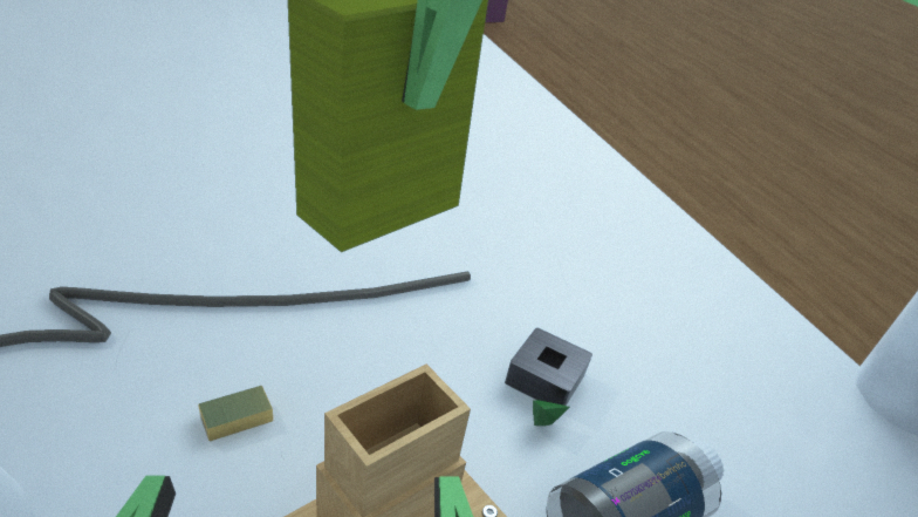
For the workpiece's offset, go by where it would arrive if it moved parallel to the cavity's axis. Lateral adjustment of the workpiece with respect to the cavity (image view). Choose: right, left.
Right
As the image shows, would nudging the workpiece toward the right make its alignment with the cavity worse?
No
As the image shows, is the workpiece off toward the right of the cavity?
No
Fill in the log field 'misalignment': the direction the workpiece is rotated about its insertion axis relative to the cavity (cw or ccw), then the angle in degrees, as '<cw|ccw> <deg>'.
ccw 3.2
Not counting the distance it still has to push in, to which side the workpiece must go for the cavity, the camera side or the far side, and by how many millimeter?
To the far side, 8 mm.
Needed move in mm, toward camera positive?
-8 mm
